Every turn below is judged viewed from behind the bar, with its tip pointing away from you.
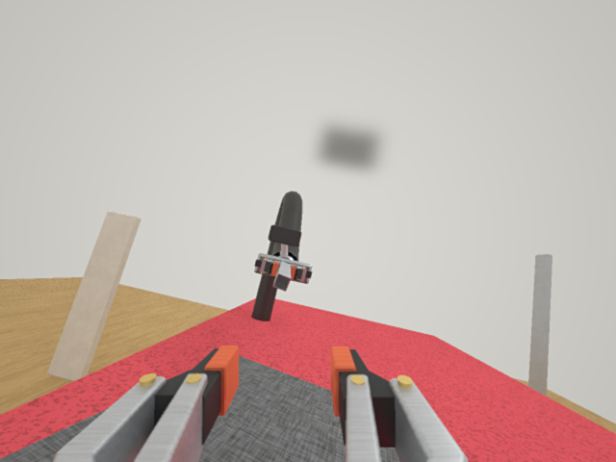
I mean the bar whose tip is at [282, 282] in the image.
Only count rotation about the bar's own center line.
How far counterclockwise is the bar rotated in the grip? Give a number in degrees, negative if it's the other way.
10
